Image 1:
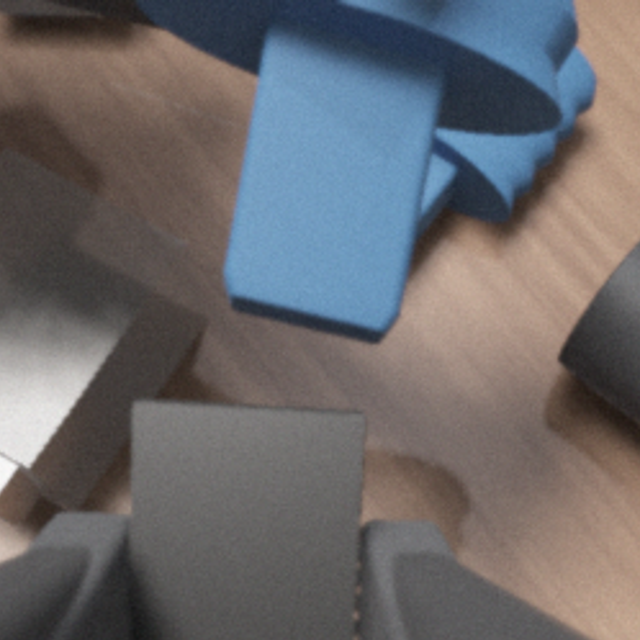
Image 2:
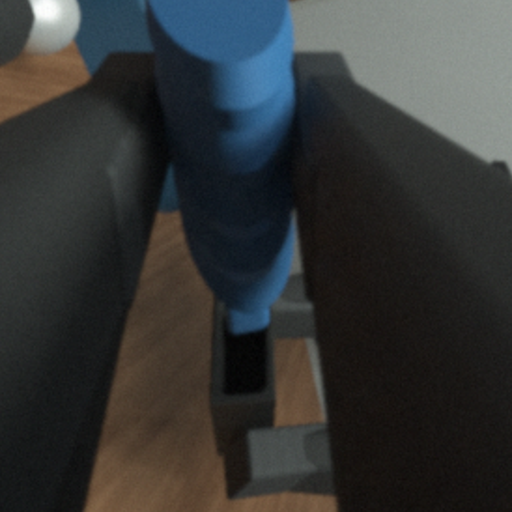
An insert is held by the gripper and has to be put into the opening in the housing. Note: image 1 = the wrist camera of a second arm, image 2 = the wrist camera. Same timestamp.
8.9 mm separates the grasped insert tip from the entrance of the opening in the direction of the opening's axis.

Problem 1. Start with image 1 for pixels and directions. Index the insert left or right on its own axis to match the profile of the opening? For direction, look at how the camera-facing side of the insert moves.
Left
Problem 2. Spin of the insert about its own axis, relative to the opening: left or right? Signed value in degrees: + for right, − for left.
8
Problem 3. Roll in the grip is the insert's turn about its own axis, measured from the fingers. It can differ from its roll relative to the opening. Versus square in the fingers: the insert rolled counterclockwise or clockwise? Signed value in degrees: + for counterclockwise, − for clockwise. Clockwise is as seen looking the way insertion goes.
8
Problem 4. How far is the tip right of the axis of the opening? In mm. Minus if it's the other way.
4.5
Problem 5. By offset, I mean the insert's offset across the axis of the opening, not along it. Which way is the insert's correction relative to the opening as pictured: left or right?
Left
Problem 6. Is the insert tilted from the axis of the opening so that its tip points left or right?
Left
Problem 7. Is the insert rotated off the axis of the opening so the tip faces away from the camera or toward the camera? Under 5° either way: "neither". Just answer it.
neither
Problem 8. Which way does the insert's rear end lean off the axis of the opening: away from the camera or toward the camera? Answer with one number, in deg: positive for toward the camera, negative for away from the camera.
-1
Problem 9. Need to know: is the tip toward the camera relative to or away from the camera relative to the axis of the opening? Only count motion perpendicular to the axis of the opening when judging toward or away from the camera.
Toward
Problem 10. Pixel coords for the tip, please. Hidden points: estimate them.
[308, 321]
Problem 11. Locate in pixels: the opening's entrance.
[258, 412]
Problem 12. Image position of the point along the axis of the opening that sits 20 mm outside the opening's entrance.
[266, 199]
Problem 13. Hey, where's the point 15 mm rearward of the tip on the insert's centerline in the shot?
[337, 163]
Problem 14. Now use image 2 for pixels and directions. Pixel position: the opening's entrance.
[242, 340]
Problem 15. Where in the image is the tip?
[242, 293]
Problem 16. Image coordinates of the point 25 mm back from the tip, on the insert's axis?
[233, 190]
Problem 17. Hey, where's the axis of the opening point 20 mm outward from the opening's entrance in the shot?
[240, 285]
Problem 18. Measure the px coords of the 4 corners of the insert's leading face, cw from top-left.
[220, 262], [253, 256], [267, 327], [230, 334]
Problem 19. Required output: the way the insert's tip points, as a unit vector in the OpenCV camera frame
[-0.03, 0.78, 0.62]
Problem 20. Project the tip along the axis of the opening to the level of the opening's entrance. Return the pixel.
[243, 316]
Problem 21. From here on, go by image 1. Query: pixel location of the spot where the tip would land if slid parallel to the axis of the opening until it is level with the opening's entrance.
[304, 414]
